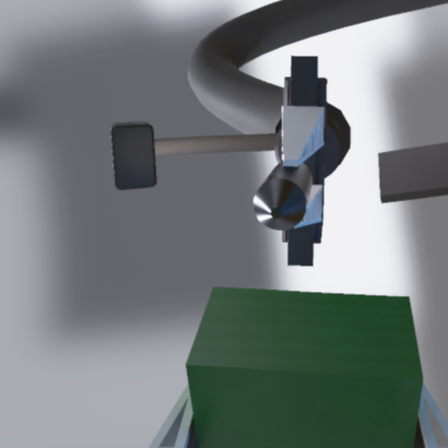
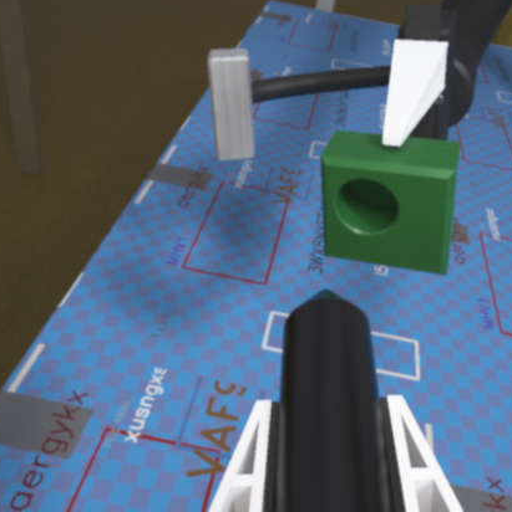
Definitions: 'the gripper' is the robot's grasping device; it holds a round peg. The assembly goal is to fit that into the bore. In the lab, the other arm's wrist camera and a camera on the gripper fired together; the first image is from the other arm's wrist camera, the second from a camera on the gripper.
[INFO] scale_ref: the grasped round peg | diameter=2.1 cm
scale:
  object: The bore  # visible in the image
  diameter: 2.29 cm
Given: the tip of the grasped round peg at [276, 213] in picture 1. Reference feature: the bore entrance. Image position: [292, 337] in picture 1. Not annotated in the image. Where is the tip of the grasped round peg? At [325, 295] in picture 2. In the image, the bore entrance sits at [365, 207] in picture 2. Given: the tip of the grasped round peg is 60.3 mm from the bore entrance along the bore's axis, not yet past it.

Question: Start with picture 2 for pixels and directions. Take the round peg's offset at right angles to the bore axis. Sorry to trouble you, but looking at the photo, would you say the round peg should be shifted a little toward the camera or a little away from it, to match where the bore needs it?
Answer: away
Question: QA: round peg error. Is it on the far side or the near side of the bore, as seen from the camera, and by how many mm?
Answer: Near side, 12.1 mm
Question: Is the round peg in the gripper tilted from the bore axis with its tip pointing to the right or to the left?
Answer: left
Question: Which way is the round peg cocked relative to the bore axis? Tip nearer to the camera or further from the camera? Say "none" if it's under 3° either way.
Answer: further
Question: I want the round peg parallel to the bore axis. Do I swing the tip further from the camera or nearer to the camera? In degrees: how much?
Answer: nearer, 6°
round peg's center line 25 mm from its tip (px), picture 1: [283, 197]
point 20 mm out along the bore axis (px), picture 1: [299, 284]
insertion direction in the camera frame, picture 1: [-0.07, 0.43, -0.90]
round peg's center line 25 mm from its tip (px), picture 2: [328, 373]
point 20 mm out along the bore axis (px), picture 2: [353, 239]
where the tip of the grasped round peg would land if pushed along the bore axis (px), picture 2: [372, 180]
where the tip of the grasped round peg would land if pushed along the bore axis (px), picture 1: [246, 342]
